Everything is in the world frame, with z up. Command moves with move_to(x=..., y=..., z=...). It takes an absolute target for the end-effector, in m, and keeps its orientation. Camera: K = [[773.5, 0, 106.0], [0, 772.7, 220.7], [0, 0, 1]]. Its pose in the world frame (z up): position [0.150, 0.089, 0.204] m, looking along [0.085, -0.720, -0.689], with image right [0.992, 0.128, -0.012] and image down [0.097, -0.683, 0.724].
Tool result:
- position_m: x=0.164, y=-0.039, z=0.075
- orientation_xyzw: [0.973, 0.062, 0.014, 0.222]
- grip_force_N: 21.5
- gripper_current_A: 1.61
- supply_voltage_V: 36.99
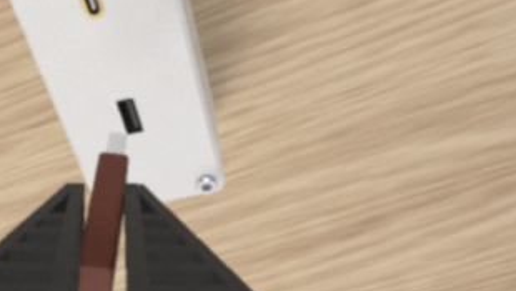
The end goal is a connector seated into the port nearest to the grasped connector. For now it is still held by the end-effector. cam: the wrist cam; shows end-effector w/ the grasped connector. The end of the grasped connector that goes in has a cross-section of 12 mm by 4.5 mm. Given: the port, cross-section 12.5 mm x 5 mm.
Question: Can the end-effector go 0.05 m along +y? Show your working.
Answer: Now at x=0.164, y=-0.039, z=0.075
Move by x=0.000, y=0.050, z=0.000
x: 0.164 + 0.000 = 0.164
y: -0.039 + 0.050 = 0.011
z: 0.075 + 0.000 = 0.075
=> move_to(x=0.164, y=0.011, z=0.075)
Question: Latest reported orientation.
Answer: [0.973, 0.062, 0.014, 0.222]
